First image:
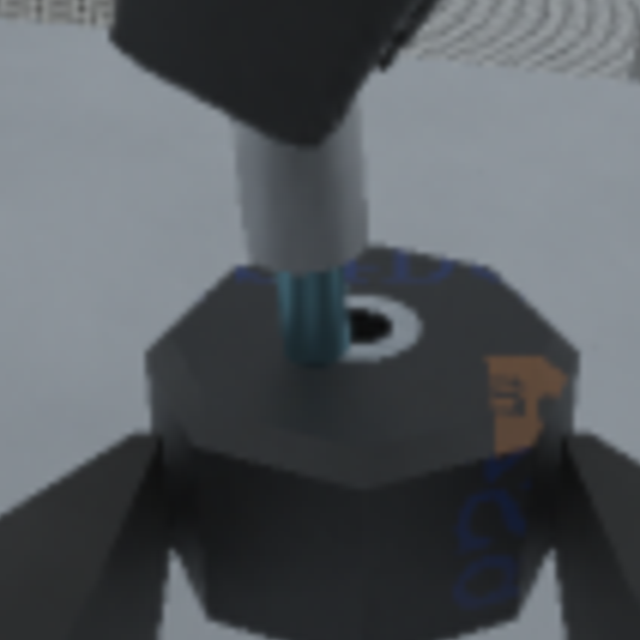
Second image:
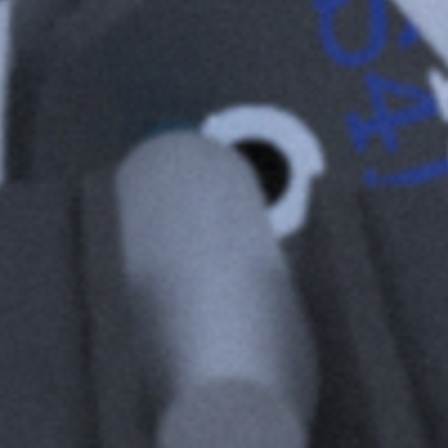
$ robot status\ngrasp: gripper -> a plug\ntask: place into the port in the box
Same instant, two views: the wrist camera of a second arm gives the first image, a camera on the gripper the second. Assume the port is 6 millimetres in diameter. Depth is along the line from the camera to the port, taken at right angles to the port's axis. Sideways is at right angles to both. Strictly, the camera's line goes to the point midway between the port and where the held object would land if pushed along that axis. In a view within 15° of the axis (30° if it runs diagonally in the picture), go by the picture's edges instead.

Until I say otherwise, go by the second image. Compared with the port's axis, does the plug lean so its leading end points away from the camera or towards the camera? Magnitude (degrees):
3.6° away

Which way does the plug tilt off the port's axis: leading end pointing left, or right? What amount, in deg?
2.4° right

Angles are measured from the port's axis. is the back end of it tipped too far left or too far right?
left

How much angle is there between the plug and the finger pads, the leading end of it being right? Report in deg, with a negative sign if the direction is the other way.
3.6

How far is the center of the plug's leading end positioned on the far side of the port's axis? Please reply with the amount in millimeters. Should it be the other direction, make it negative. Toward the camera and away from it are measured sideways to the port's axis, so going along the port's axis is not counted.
-3.7
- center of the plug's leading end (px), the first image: [317, 354]
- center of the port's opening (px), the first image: [358, 327]
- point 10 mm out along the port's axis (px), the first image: [358, 222]
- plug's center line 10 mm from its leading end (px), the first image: [307, 251]
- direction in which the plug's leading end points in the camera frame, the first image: [0.06, 0.86, 0.51]
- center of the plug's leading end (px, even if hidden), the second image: [175, 154]
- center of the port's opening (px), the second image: [252, 174]
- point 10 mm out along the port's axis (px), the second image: [277, 228]
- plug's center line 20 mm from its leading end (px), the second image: [194, 256]
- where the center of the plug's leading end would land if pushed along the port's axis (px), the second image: [175, 152]
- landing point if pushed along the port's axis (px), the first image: [317, 357]
